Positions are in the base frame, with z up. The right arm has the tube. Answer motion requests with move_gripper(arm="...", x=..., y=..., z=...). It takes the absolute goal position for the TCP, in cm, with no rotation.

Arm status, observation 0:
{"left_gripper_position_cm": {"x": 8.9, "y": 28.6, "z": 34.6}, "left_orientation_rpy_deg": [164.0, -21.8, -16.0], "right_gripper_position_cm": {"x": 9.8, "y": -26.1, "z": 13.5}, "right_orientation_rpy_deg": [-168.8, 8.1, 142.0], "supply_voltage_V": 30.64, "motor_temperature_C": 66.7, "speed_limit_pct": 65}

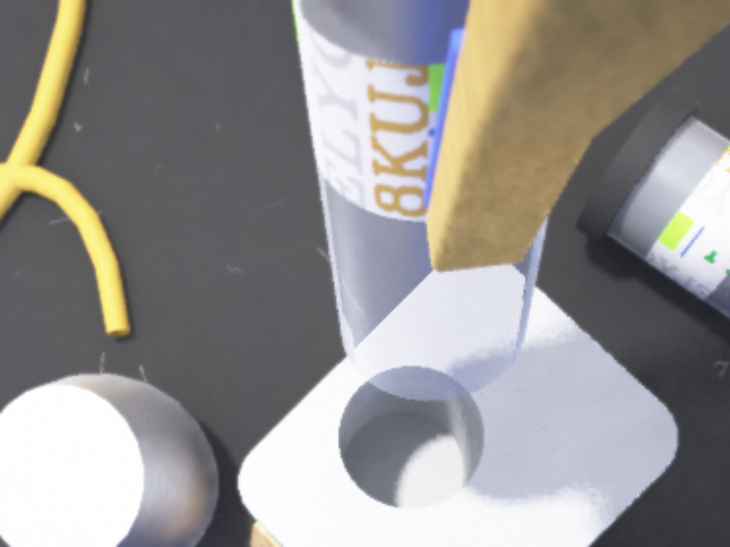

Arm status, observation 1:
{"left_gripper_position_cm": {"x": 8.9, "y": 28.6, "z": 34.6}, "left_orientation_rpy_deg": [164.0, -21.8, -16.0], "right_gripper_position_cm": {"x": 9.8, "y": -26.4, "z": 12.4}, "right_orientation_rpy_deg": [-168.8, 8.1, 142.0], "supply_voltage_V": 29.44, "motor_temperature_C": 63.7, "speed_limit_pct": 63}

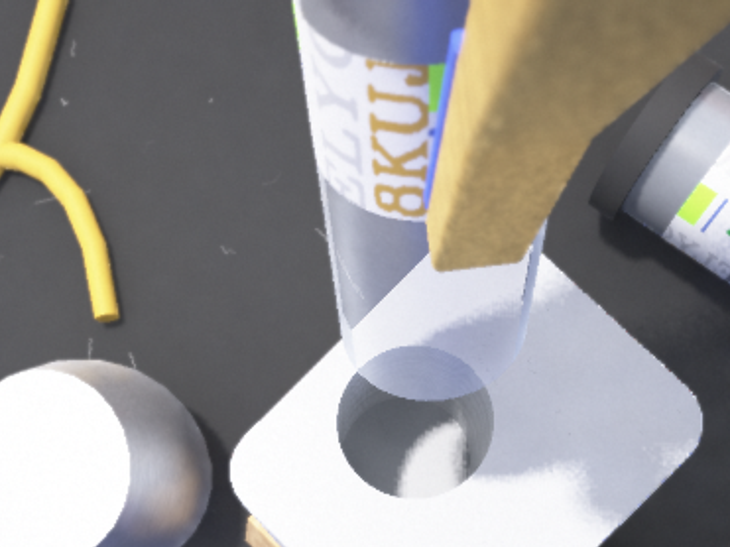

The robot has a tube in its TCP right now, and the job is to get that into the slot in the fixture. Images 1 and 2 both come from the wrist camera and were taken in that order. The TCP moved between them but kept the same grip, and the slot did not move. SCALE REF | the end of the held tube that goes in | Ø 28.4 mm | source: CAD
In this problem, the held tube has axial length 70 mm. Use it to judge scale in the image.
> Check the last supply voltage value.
29.44 V
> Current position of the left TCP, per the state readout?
{"x": 8.9, "y": 28.6, "z": 34.6}
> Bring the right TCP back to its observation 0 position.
move_gripper(arm="right", x=9.8, y=-26.1, z=13.5)
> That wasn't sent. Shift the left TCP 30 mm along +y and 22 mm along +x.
move_gripper(arm="left", x=11.1, y=31.6, z=34.6)
